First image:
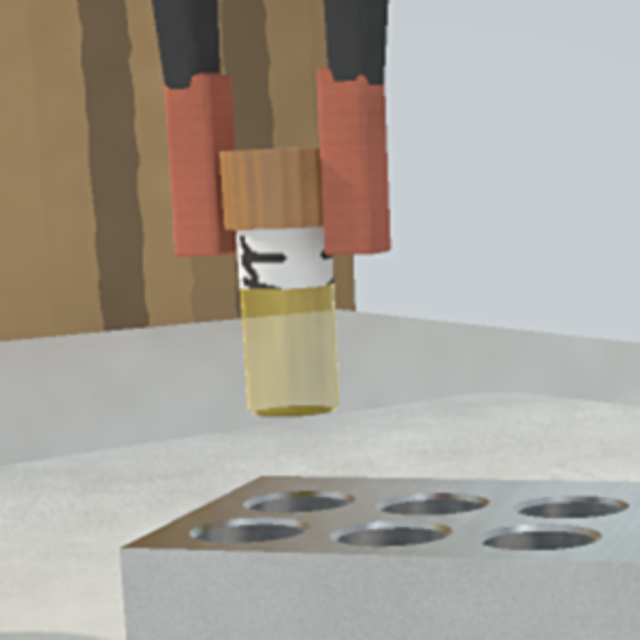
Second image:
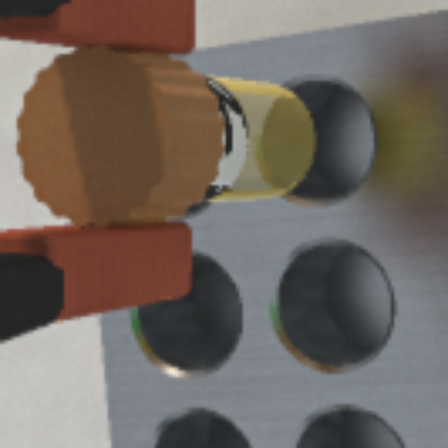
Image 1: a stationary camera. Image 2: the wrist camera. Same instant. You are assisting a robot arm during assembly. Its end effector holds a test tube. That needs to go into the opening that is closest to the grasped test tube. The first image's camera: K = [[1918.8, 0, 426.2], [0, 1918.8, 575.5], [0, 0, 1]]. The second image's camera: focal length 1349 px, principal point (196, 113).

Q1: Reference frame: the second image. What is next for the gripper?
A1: It's lined up and straight, so push it straight in.
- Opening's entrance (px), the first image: (299, 501)
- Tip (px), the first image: (294, 411)
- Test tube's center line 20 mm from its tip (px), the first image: (287, 300)
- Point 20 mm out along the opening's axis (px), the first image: (294, 393)
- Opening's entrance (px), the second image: (314, 140)
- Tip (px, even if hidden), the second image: (264, 140)
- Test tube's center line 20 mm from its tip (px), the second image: (199, 139)
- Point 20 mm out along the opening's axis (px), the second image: (259, 139)
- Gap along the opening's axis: 17 mm
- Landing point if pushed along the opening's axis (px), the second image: (309, 141)
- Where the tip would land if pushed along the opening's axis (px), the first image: (298, 502)
